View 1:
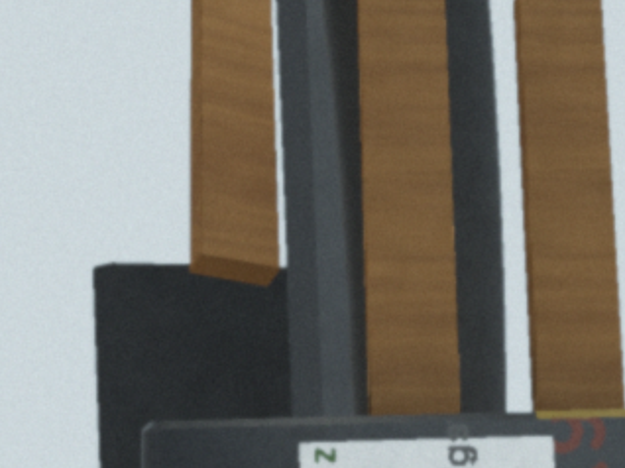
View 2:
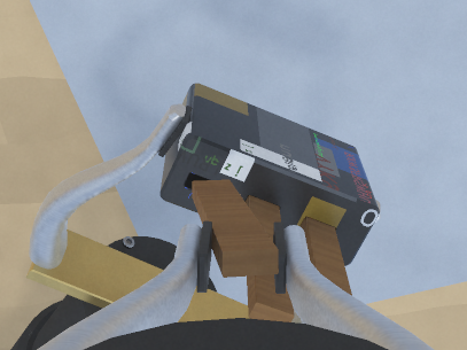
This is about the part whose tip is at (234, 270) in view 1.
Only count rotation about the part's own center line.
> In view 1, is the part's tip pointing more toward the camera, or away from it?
toward

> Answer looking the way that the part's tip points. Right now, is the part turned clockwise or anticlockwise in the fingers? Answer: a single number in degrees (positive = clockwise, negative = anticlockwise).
-1.8
